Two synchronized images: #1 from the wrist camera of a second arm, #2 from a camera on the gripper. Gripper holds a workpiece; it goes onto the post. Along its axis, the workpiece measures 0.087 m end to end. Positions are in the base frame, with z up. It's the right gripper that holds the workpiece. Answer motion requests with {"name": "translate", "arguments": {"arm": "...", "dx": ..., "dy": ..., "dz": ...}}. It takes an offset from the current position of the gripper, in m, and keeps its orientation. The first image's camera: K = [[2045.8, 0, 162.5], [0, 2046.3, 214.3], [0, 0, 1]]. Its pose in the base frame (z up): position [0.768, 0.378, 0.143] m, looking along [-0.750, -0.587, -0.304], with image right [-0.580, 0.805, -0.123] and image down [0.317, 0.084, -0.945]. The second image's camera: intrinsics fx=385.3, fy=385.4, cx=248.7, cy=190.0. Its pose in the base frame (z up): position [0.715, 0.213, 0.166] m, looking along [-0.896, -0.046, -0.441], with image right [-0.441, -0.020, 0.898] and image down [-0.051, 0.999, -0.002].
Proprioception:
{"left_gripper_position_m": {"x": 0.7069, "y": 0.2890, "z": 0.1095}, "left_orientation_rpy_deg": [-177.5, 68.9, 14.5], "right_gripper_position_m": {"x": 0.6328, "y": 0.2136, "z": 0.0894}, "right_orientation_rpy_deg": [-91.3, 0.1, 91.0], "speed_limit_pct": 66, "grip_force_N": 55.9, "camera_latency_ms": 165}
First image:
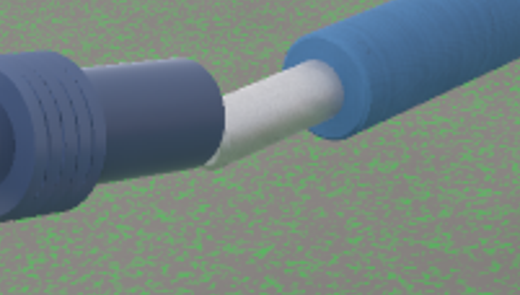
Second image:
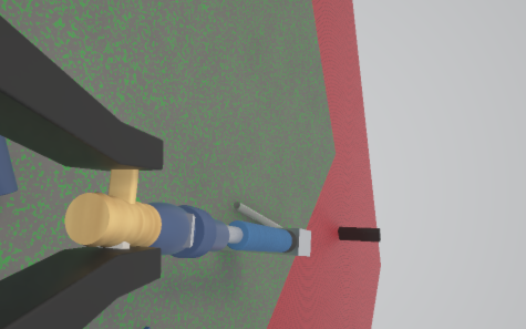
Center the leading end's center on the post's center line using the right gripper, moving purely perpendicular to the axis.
{"name": "translate", "arguments": {"arm": "right", "dx": -0.0002, "dy": -0.0017, "dz": -0.0050}}
